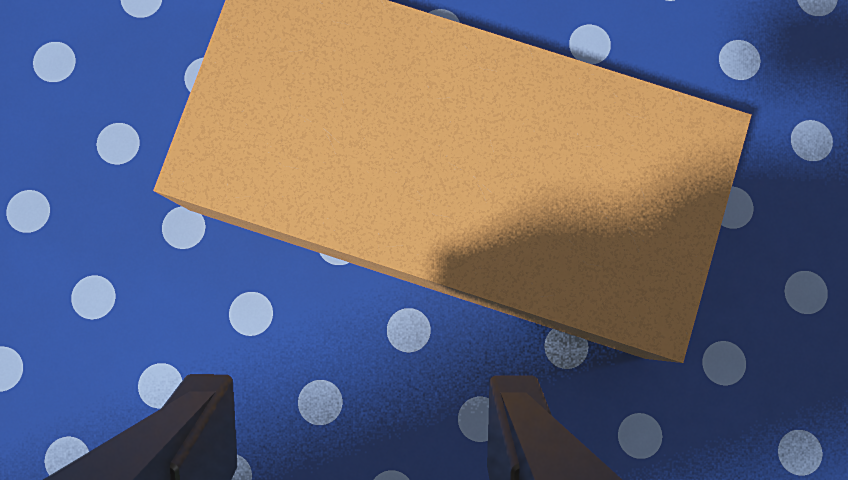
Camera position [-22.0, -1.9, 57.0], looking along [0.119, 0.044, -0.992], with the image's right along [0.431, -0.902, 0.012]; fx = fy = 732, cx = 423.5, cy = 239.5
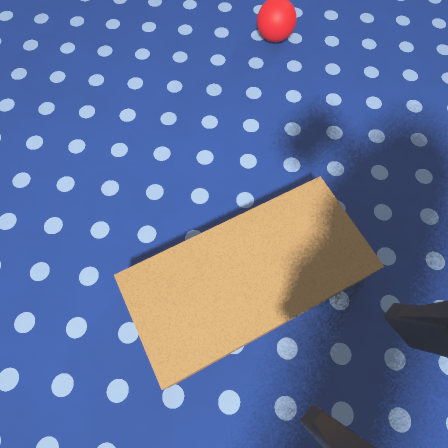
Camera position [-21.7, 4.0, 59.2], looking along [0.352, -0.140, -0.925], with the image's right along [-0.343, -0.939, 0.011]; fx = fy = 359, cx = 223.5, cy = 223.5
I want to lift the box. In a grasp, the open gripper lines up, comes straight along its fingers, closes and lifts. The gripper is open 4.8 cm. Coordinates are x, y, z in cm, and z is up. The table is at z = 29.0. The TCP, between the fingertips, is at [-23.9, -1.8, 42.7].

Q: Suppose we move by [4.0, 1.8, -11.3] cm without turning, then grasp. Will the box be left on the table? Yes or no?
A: Yes

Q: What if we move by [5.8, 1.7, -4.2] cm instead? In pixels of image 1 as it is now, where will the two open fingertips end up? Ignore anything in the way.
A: [322, 164] and [508, 165]

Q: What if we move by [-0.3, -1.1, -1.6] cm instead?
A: [293, 449] and [519, 450]

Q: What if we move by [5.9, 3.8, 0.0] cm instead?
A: [204, 69] and [442, 71]

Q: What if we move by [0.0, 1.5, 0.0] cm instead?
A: [167, 389] and [418, 390]

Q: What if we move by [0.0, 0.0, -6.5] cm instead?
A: [292, 394] and [465, 394]

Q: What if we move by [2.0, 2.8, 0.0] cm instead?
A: [154, 264] and [400, 265]
